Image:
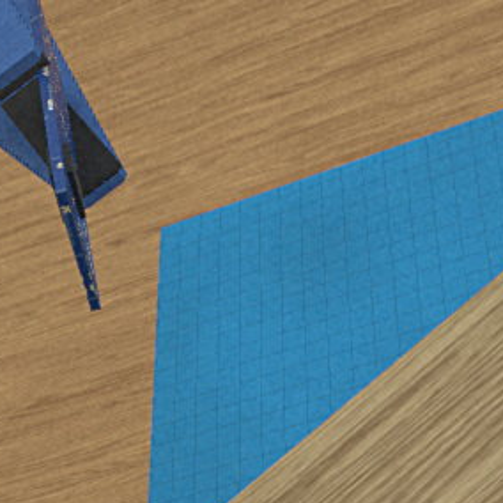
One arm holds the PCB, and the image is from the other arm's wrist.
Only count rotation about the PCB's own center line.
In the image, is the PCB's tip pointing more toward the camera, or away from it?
toward
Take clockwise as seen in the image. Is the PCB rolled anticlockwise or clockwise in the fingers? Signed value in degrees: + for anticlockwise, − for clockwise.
-18
